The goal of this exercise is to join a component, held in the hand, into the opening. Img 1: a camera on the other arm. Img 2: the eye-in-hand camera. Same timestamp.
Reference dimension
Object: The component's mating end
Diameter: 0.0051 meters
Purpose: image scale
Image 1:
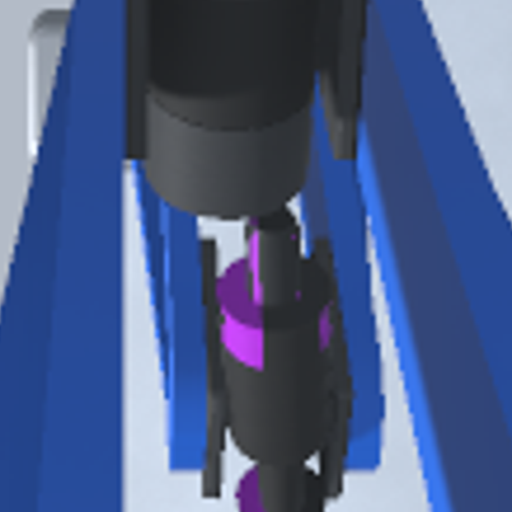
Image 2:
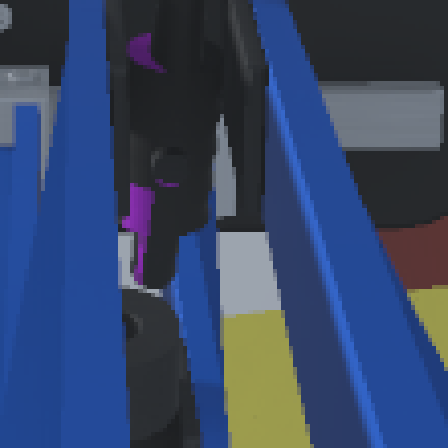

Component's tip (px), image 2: (152, 279)
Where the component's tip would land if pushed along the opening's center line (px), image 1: (274, 177)
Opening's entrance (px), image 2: (114, 325)
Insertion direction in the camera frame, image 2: [0.01, 0.90, 0.43]
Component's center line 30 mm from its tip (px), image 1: (279, 439)
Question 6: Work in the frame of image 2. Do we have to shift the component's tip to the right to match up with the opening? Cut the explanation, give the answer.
No
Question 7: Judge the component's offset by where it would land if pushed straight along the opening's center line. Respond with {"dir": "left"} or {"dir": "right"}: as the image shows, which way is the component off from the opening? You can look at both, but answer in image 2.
{"dir": "right"}
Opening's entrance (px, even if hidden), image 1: (225, 164)
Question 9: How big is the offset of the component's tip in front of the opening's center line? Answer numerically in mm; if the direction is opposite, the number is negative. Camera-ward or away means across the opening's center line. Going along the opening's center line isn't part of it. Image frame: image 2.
-2.1
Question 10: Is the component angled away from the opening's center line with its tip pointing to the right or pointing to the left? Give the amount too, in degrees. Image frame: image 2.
Left, 4.1 degrees
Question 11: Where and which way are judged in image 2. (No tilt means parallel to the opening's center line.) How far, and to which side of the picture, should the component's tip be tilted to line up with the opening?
4.1° to the right
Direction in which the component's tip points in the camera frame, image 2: [-0.07, 0.90, 0.43]
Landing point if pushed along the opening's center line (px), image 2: (151, 315)
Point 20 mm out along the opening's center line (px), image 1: (219, 321)
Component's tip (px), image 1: (271, 217)
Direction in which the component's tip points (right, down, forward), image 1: [-0.07, -0.84, -0.54]
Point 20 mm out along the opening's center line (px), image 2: (114, 170)
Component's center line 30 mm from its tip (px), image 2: (177, 36)
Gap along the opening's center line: 4.8 mm
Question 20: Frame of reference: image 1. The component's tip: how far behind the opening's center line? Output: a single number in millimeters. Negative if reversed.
-1.4
